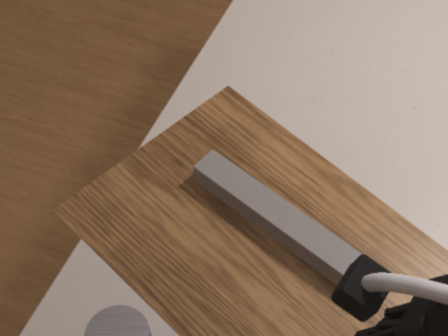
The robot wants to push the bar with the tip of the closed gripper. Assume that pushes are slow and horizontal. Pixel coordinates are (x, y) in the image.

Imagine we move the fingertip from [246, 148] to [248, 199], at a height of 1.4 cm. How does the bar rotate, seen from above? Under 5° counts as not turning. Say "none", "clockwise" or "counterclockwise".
counterclockwise

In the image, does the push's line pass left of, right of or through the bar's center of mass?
Left of it

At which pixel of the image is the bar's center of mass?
[282, 221]

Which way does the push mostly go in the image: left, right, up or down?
down
